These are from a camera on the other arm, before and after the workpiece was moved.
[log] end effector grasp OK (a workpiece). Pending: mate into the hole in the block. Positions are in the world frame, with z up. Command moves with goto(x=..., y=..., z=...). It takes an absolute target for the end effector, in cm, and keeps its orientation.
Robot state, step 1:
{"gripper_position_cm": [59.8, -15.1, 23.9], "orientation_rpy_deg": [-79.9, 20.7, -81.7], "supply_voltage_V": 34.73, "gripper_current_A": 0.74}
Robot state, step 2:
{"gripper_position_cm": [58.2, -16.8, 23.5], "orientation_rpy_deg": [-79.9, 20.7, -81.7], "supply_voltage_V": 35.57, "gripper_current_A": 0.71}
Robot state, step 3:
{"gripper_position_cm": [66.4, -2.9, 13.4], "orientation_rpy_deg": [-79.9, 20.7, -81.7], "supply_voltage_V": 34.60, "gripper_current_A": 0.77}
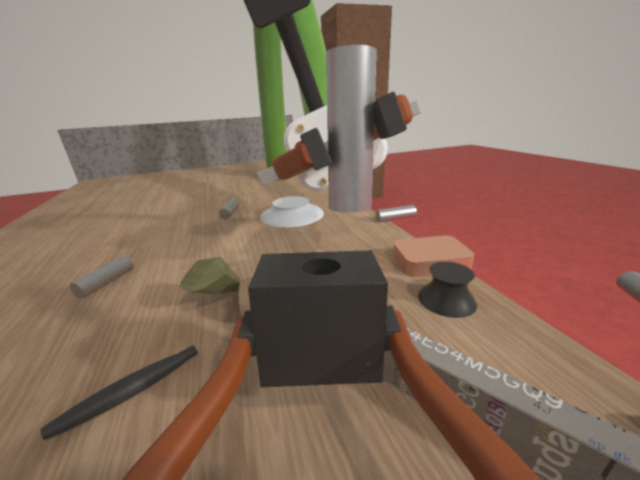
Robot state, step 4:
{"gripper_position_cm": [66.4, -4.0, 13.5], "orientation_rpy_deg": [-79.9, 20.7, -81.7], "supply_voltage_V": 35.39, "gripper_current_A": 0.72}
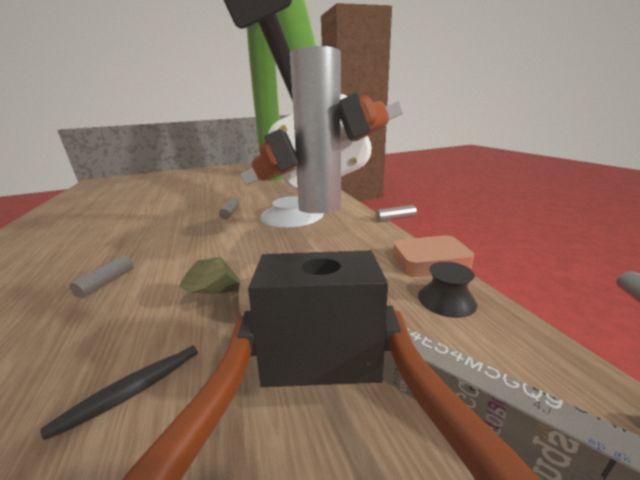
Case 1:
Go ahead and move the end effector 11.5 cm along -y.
goto(x=66.4, y=-15.5, z=13.5)
